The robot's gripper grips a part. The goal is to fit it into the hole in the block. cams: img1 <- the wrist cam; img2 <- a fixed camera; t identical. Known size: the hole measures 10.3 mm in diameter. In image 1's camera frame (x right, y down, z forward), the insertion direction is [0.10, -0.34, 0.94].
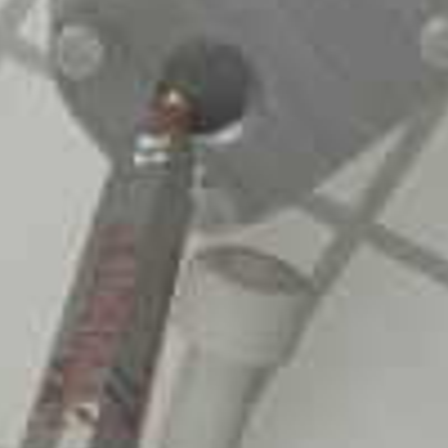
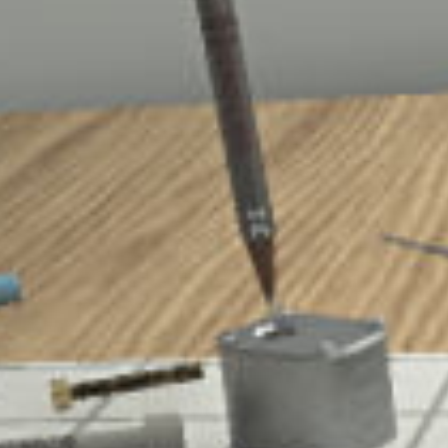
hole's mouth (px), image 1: (204, 93)
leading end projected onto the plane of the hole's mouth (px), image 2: (275, 327)
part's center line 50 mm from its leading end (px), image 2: (239, 131)
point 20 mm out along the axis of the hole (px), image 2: (267, 258)
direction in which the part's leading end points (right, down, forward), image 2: [0.14, 0.96, 0.25]
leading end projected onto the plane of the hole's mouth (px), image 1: (174, 88)
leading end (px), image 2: (274, 318)

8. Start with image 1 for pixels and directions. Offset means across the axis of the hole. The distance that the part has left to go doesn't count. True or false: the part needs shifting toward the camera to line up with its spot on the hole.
False

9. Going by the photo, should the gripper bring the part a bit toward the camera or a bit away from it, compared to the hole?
A bit away from the camera, 1 mm.
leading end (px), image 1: (175, 96)
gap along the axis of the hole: 3 mm
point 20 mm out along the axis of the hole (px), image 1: (216, 156)
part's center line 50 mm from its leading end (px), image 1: (122, 290)

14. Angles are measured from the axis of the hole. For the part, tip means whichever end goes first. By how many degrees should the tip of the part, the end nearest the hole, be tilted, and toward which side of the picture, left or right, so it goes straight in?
8° to the left

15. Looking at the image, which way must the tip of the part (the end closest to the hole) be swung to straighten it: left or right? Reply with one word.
left

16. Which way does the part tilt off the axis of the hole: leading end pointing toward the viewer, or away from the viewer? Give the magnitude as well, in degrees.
toward, 1°
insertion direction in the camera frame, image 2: [0.06, 0.93, 0.37]
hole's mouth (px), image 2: (276, 331)

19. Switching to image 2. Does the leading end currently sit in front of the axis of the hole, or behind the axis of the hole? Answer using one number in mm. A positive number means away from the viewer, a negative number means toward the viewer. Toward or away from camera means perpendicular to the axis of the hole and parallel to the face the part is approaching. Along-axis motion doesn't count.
+3

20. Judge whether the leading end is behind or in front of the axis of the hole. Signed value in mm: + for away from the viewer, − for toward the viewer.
+3
